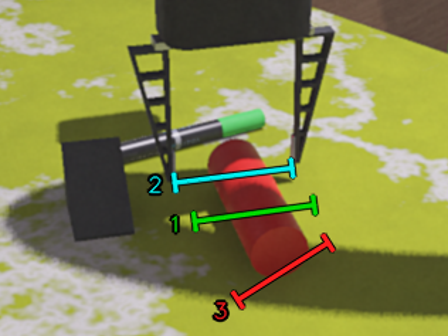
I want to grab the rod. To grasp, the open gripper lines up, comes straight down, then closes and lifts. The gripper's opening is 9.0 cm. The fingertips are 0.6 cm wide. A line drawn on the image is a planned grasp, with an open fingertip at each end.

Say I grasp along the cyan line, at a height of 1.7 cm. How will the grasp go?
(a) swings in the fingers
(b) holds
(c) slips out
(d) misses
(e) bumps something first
b
